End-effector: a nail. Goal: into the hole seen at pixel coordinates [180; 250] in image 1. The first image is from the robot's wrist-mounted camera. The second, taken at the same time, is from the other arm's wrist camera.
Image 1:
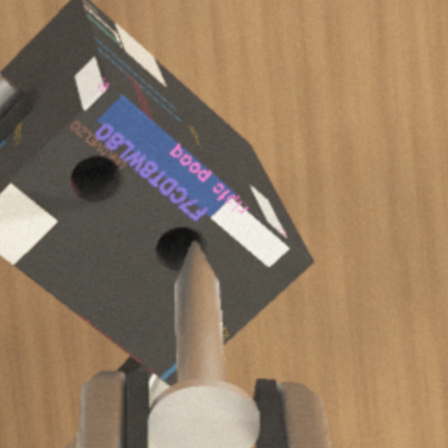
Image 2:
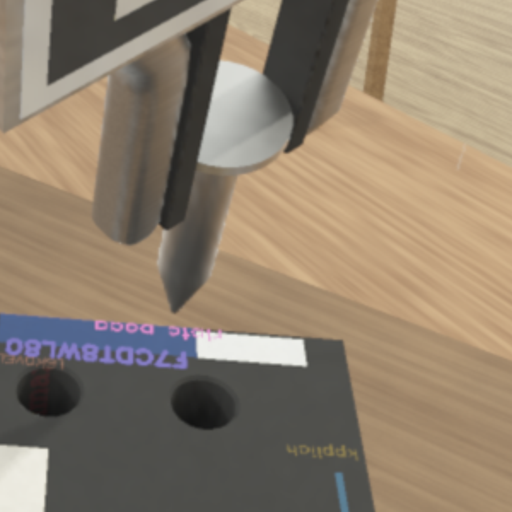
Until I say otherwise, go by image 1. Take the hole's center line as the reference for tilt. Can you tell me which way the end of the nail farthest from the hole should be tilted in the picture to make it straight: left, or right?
Right

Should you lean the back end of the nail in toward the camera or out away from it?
toward

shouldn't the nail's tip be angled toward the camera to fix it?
no

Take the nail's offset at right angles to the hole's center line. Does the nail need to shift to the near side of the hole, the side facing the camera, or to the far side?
far

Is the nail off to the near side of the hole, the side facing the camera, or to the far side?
near

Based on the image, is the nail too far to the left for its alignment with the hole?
No

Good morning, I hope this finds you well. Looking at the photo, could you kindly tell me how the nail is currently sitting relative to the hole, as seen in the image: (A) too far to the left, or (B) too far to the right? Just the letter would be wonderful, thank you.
B
